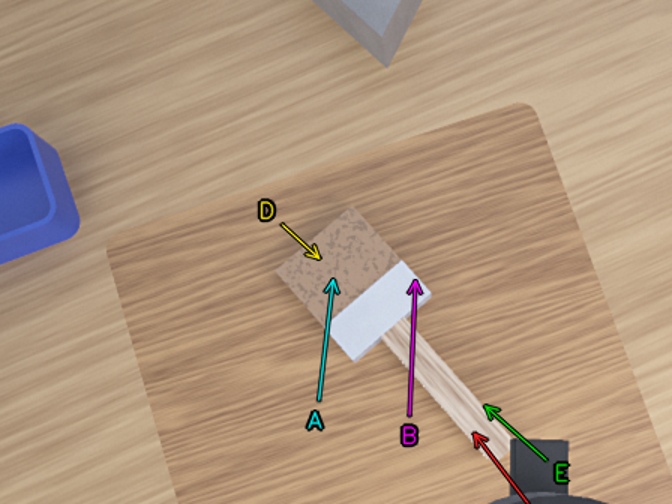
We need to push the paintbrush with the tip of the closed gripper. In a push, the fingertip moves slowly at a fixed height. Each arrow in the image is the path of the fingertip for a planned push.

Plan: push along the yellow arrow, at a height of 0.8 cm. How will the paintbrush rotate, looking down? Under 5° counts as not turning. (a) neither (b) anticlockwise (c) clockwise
a
